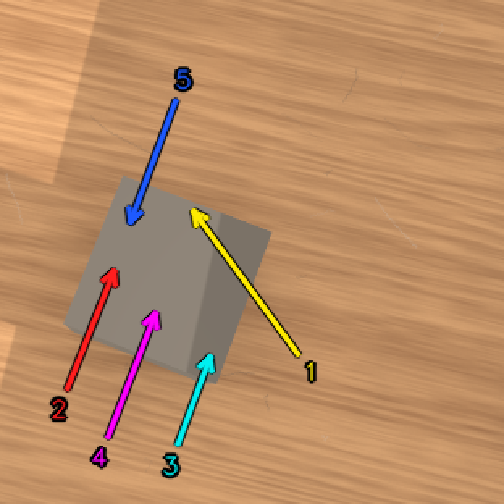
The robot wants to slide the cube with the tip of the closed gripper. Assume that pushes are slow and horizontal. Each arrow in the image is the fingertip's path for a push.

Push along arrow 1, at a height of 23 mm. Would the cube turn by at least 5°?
Yes
